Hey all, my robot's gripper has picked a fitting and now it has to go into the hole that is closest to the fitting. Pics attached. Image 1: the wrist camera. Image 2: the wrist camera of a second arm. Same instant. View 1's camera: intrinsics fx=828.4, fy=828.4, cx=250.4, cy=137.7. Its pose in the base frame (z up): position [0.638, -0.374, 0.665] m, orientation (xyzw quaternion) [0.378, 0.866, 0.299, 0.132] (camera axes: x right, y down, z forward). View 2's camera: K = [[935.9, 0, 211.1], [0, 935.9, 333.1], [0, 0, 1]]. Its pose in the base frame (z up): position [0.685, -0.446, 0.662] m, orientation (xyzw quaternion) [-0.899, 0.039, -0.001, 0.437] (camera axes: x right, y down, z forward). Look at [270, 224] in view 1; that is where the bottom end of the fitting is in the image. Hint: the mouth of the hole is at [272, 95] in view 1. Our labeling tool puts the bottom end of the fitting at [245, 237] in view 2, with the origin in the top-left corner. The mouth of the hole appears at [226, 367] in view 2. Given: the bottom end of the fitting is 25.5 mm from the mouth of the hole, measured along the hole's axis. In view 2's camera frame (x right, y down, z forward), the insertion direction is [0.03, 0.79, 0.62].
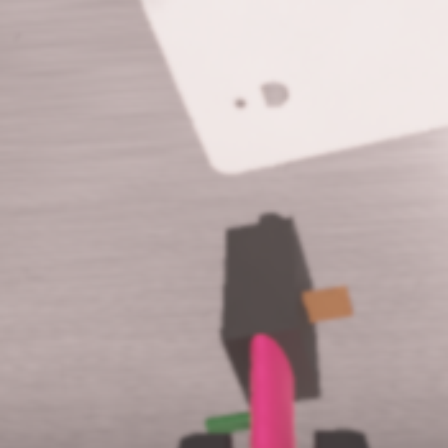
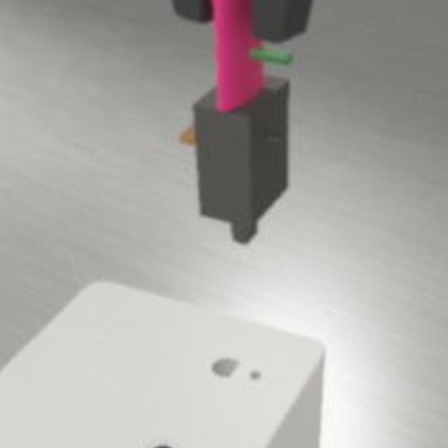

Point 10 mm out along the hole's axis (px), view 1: [274, 132]
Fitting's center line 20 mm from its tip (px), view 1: [272, 333]
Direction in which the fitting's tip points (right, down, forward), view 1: [0.01, -0.60, 0.80]
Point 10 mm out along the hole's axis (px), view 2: [225, 323]
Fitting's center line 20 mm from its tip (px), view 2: [242, 126]
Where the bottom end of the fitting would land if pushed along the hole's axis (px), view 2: [247, 356]
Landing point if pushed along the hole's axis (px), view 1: [268, 117]

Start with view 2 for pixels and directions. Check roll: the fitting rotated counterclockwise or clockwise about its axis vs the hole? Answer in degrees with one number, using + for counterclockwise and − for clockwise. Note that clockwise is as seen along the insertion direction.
-2

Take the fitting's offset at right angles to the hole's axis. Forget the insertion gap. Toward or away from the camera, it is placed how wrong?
Too far away from the camera

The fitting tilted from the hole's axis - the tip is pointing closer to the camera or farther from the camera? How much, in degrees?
1 degree farther

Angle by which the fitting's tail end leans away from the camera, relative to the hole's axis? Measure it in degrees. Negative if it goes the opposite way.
-1

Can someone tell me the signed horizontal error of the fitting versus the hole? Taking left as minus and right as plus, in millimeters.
+3.7 mm

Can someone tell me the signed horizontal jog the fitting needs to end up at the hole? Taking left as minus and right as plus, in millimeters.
-3.7 mm

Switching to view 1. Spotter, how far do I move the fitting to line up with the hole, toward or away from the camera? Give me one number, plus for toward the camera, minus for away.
+4.7 mm

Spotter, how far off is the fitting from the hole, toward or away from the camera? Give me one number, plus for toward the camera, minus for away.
-4.7 mm

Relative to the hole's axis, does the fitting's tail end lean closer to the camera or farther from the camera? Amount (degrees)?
1 degree closer

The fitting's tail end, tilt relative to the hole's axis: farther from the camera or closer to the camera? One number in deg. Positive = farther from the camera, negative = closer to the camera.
-1
